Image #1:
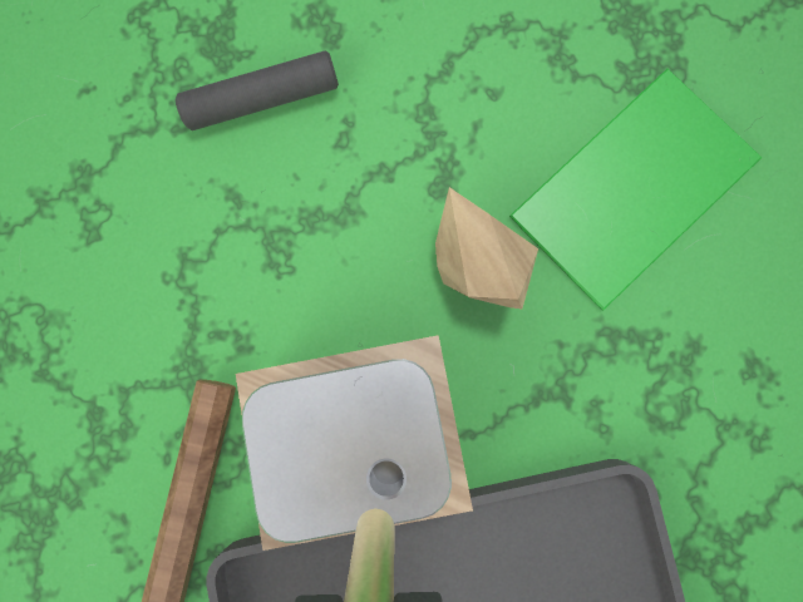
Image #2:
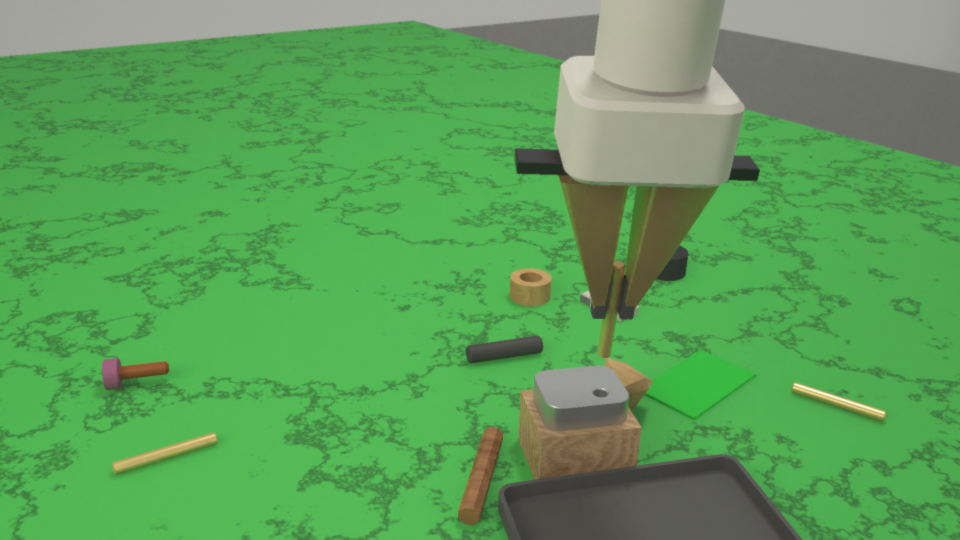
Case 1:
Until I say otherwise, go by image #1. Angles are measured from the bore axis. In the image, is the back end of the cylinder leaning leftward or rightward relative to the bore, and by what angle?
Rightward, 2°

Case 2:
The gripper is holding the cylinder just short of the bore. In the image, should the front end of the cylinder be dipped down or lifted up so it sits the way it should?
down

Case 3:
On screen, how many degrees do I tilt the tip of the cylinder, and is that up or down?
7°, down

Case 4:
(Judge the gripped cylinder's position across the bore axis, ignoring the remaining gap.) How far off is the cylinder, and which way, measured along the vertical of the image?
3.4 mm toward the bottom

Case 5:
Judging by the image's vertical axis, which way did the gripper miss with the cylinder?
Down

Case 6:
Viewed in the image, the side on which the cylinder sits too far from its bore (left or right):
Left

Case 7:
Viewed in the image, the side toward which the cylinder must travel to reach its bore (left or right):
Right
